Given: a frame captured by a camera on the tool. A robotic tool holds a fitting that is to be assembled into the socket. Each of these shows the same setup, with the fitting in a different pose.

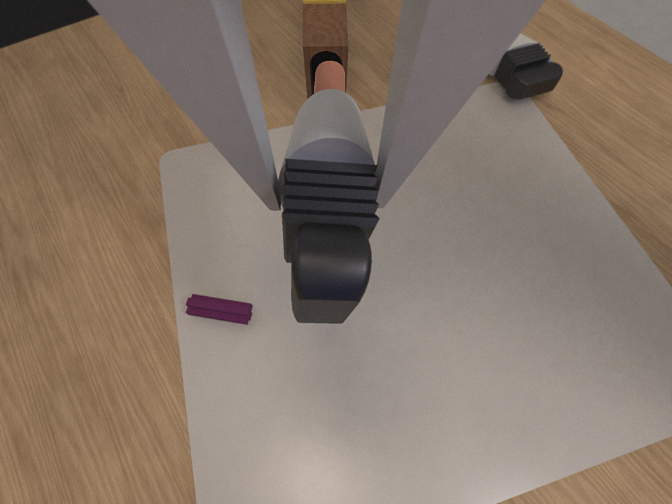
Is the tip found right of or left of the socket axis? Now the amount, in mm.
1 mm right

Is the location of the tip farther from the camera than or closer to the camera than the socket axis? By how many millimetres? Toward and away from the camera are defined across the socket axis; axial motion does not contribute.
8 mm closer

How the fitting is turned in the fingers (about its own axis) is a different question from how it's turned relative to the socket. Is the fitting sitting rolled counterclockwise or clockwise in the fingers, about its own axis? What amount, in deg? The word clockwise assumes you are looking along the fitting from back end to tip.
6° clockwise

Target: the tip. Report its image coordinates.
x=328, y=89

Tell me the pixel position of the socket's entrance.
x=326, y=82

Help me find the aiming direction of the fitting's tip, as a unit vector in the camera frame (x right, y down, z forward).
[0.01, -0.94, 0.34]

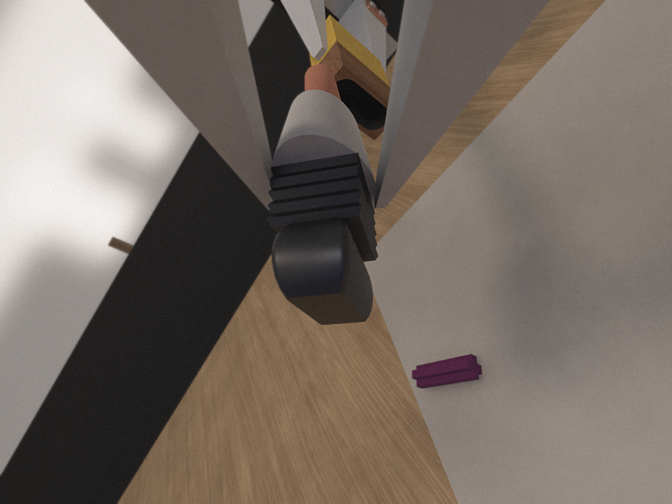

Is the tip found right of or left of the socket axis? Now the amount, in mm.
12 mm left

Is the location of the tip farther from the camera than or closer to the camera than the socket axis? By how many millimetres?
13 mm closer

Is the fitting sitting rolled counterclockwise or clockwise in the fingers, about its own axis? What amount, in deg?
13° counterclockwise

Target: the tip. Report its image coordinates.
x=325, y=92

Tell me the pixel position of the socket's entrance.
x=360, y=106

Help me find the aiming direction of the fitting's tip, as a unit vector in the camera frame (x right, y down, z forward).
[-0.03, -0.92, 0.38]

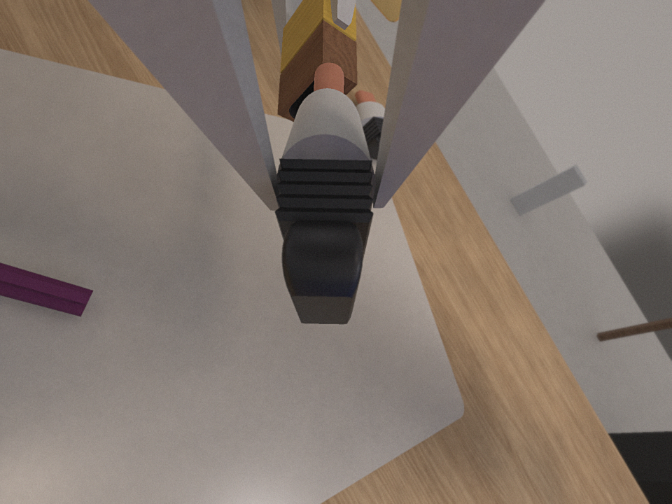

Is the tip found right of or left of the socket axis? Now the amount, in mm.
5 mm right

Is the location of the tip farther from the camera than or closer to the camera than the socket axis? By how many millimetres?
10 mm closer

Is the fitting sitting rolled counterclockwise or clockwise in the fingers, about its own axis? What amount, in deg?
0°

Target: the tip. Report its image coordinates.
x=329, y=91

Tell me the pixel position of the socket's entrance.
x=315, y=100

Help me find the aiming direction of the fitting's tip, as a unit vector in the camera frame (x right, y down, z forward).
[0.02, -0.93, 0.37]

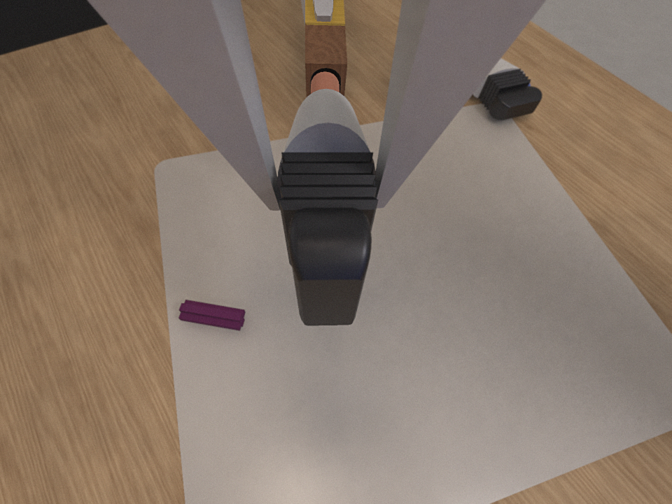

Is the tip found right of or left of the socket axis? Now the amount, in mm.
0 mm

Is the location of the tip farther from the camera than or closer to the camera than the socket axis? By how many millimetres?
11 mm closer

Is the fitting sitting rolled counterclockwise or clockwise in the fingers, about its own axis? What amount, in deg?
2° clockwise

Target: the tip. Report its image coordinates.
x=324, y=101

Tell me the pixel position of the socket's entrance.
x=325, y=96

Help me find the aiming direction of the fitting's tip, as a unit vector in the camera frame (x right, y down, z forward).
[-0.03, -0.88, 0.47]

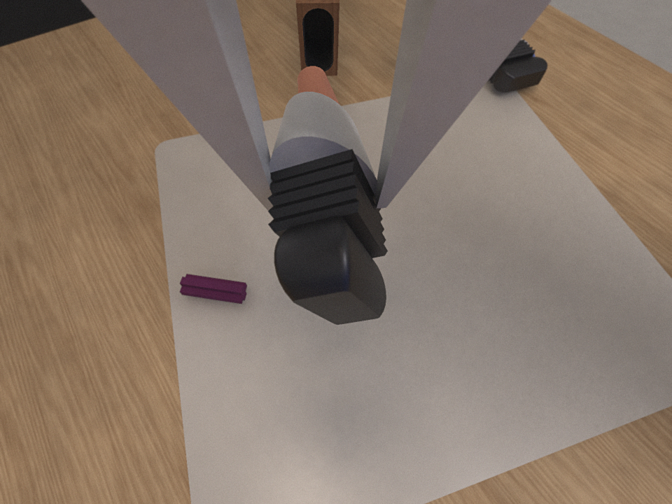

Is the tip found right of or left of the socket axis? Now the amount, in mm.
0 mm

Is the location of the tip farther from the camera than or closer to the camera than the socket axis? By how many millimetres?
3 mm closer

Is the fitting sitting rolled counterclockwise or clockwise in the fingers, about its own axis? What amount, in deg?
19° counterclockwise

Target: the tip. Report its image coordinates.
x=320, y=93

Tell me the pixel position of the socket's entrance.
x=318, y=43

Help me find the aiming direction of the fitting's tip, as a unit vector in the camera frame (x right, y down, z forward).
[-0.09, -0.92, 0.39]

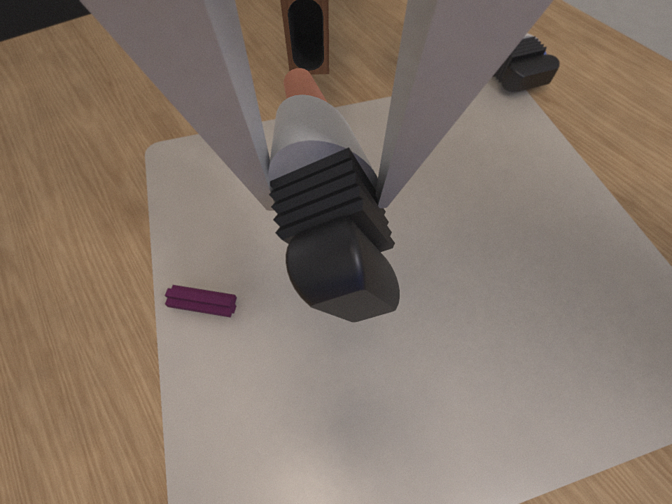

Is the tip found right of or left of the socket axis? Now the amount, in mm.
0 mm

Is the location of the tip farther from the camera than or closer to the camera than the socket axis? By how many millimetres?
9 mm farther

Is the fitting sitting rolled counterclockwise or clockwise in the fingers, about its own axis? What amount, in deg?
22° counterclockwise

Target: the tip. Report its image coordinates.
x=307, y=94

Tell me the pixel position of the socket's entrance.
x=307, y=37

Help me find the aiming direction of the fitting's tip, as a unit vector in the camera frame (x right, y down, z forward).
[-0.20, -0.90, 0.37]

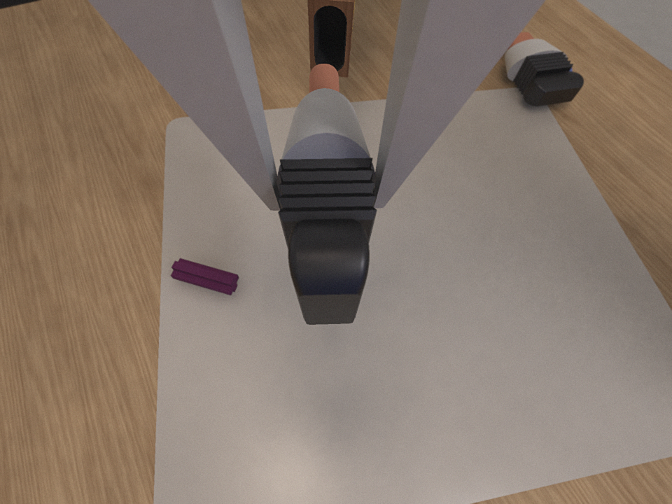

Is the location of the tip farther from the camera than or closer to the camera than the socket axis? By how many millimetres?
2 mm farther

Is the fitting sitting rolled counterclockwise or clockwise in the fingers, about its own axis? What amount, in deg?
0°

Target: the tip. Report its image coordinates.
x=324, y=92

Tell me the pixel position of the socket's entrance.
x=329, y=42

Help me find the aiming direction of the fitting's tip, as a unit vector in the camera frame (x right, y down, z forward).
[-0.03, -0.92, 0.38]

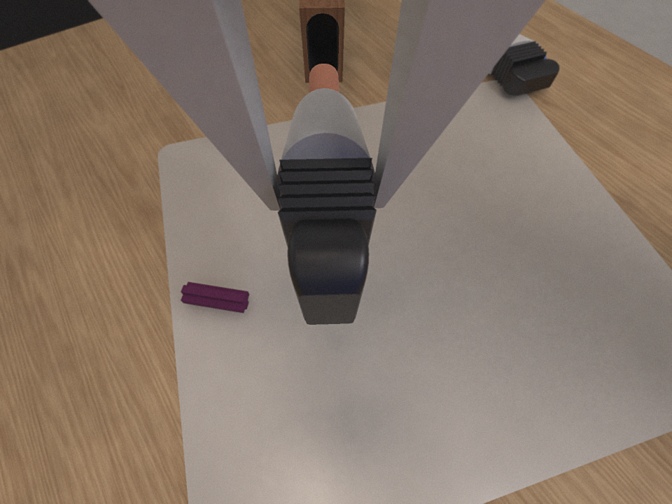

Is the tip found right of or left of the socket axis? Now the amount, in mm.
0 mm

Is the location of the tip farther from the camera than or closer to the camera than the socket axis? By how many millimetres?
0 mm

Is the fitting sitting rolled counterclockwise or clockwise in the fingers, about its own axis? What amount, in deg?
0°

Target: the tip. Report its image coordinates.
x=324, y=92

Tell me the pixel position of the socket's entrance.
x=323, y=49

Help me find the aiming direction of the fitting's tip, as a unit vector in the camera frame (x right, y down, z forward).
[-0.03, -0.92, 0.38]
